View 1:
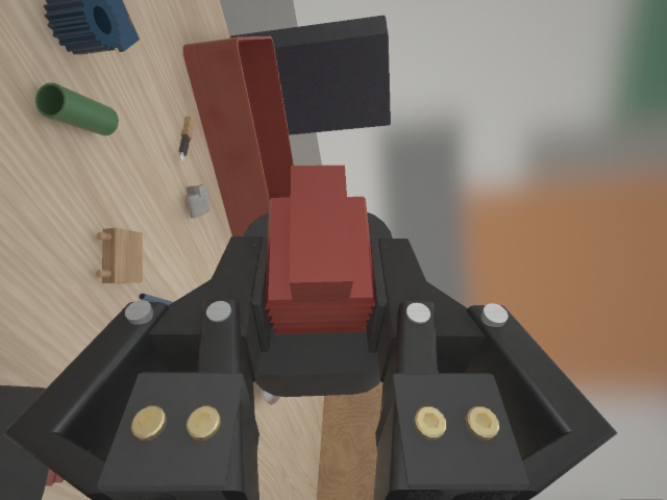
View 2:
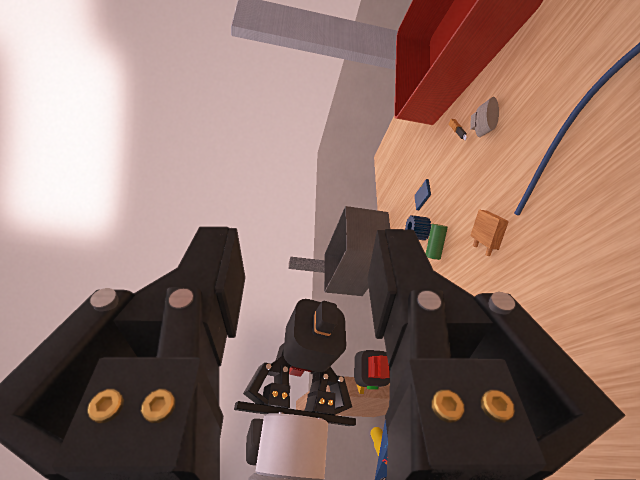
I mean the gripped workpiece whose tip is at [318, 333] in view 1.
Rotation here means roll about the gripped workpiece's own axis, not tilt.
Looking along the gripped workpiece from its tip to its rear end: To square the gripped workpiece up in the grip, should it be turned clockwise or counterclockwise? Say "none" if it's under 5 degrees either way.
none
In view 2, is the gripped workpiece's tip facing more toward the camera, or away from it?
Toward
